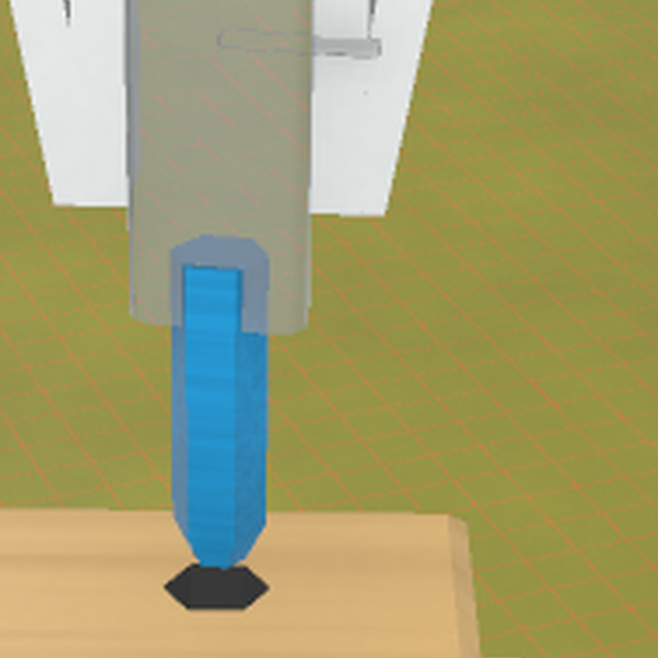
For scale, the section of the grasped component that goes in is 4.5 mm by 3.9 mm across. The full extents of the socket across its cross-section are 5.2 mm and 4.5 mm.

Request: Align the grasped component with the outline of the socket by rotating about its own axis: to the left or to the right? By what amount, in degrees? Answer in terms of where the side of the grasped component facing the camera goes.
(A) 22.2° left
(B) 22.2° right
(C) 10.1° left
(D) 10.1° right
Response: D

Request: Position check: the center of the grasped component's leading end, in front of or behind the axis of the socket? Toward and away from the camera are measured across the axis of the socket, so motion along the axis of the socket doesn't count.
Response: behind

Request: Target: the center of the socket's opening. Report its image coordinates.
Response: [216, 587]

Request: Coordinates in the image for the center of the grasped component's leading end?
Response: [219, 556]

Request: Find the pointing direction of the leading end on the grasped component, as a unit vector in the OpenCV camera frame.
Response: [0.00, 0.84, 0.54]

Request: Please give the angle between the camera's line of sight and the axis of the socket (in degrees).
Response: 60.5

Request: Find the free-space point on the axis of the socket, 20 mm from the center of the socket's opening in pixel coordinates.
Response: [216, 187]

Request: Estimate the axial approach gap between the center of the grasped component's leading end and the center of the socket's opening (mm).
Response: 1.4

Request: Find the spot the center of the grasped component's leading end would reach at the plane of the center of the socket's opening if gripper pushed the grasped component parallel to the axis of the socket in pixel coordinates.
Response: [219, 581]

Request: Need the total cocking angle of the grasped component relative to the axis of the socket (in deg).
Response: 0.0
